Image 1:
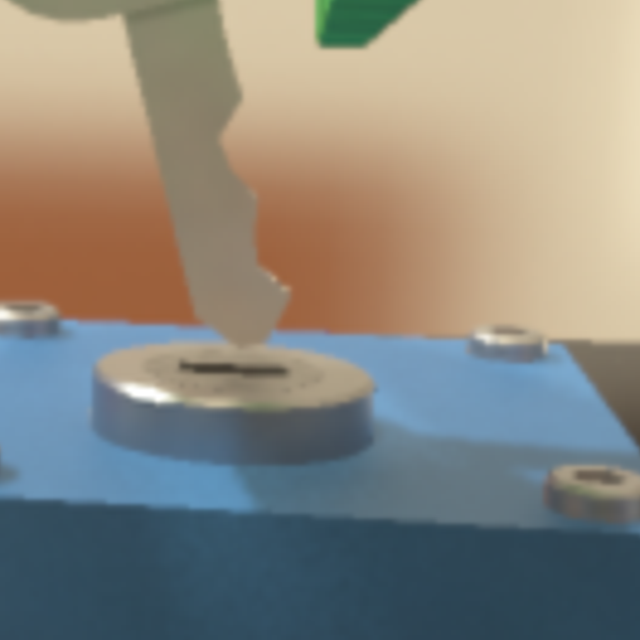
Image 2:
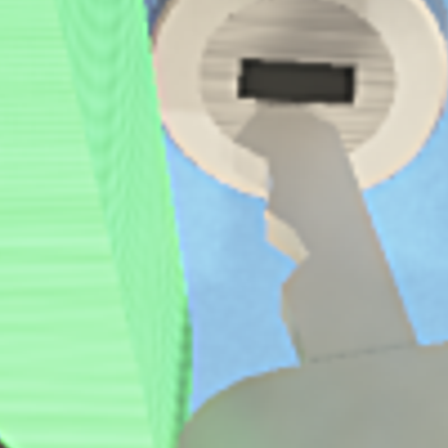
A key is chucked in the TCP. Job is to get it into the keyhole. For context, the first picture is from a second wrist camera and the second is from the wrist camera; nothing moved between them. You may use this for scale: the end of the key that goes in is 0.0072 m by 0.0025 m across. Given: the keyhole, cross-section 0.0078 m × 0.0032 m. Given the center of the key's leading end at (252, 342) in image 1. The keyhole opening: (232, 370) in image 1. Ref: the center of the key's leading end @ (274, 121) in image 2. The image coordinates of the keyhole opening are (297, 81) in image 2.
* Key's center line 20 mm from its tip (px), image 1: (188, 76)
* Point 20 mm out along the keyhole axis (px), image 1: (244, 94)
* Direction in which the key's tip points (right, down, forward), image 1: [0.24, 0.97, 0.07]
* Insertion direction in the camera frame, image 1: [-0.03, 0.99, 0.14]
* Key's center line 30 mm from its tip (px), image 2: (381, 425)
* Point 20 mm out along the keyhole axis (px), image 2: (279, 268)
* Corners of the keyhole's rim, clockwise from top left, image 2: (239, 57), (357, 64), (354, 105), (237, 98)
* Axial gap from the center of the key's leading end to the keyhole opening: 1.6 mm
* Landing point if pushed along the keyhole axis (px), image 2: (275, 107)
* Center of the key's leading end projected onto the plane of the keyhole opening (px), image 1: (251, 364)
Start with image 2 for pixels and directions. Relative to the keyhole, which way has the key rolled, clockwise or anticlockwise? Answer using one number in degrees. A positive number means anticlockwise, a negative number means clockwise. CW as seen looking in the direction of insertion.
3
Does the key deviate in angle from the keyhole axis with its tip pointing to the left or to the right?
Left
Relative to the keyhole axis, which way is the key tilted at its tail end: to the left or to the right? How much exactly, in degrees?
Right, 16 deg
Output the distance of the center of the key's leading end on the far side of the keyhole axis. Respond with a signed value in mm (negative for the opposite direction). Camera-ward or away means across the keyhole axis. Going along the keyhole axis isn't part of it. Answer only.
2.2
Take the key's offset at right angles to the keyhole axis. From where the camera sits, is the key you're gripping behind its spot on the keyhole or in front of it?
Behind
